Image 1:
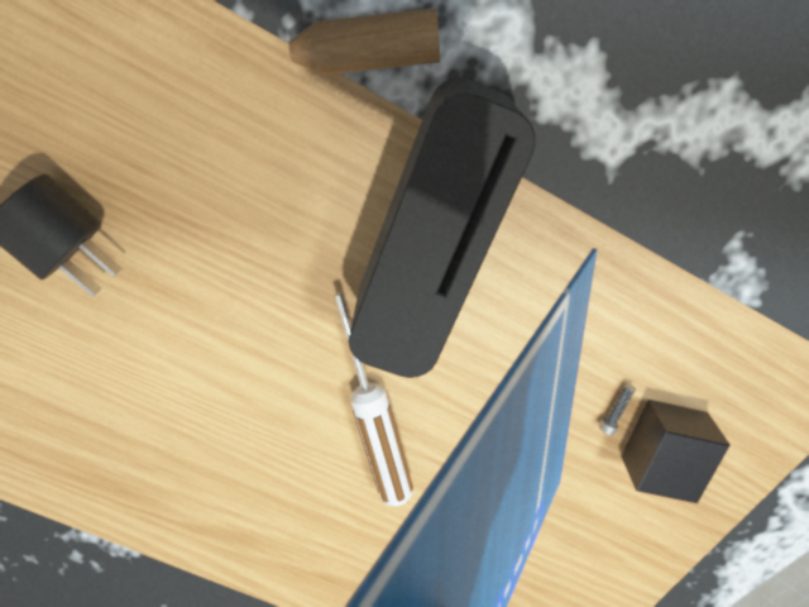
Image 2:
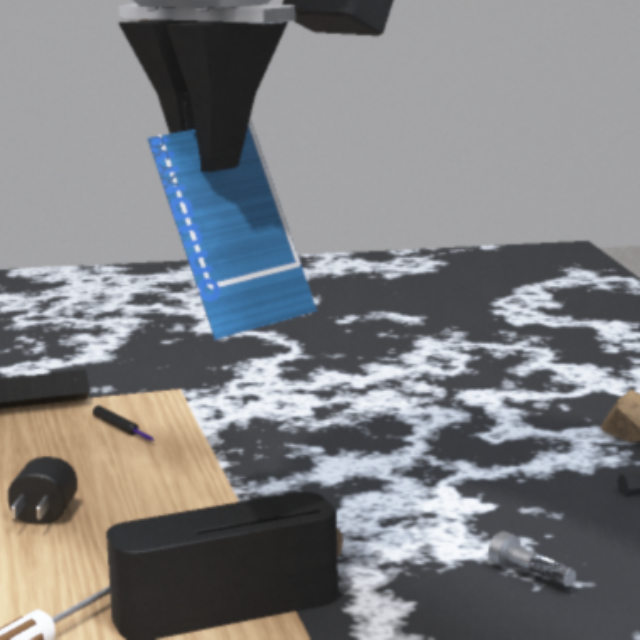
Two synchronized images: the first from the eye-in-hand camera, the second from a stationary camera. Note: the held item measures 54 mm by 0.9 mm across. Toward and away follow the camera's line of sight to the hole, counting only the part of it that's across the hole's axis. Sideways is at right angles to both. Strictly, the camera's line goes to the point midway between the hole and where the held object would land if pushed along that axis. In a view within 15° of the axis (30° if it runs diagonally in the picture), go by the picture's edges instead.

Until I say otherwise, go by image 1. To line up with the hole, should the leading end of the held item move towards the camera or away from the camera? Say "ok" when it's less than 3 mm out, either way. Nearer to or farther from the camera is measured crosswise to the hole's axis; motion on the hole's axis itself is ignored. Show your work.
Image 1: tip at (575, 375), hole at (474, 220)
Image 2: tip at (267, 325), hole at (259, 521)
Let g be the gap along the axis, d the offset away from image 1's camera, and s the offset to the right in image 1
s ≈ 11.6 mm
In image 1 it looks 34.6 mm out along the axis: 0.32 g + 0.94 d - 0.08 s = 34.6
In image 2 it looks 77.9 mm out along the axis: 0.92 g - 0.35 d - 0.2 s = 77.9
Solving: g = 89.9 mm, d = 7.2 mm
Final answer: Towards
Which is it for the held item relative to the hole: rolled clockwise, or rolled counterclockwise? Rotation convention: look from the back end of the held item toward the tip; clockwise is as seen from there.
Counterclockwise
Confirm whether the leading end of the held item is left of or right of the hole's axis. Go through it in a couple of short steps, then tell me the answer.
Tip at (575, 375), hole at (474, 220)
Gap along the axis ≈ 90.1 mm
Pushed straight in, it lands at (515, 228)
Its miss has a component of 36.5 px right
Scale that way ≈ 3.15 px/mm
Offset = 36.5 / 3.15 = 11.6 mm
Final answer: Right
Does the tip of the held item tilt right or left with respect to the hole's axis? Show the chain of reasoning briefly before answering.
Tip at (575, 375)
50 mm back along its center line: (487, 547)
If it were straight, that would be at (657, 575)
The difference has a component of 153.6 px left
At about 7.53 px/mm, that's 153.6 / 7.53 = 20.4 mm
Its back end leans asin(20.4 / 50) = 24° that way, so its tip points right
Final answer: Right
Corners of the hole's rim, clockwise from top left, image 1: (506, 135), (515, 139), (445, 296), (437, 293)
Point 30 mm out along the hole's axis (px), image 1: (482, 253)
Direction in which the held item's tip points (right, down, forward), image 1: [0.44, -0.39, 0.80]
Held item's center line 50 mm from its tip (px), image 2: (228, 210)
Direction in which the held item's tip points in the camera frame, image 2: [0.32, 0.94, -0.14]
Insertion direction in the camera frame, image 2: [0.04, 0.98, 0.21]
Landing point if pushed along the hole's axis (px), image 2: (275, 532)
